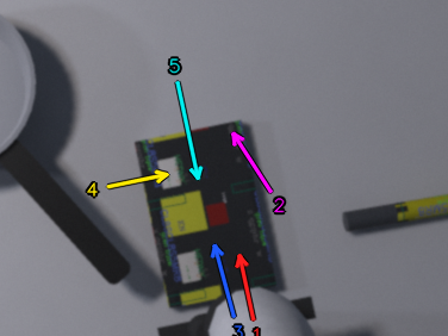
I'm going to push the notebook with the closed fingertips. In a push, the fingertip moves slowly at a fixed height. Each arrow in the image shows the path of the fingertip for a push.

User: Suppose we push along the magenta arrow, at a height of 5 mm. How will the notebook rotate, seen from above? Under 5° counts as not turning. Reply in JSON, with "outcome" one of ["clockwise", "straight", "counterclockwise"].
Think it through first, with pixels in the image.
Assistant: The push goes from (270, 191) to (233, 133).
In the image, it goes mostly up.
The center of mass is at (204, 213).
The push's line passes right of the center of mass.
Pushing up, right of the center of mass, turns it counterclockwise.
Answer: {"outcome": "counterclockwise"}
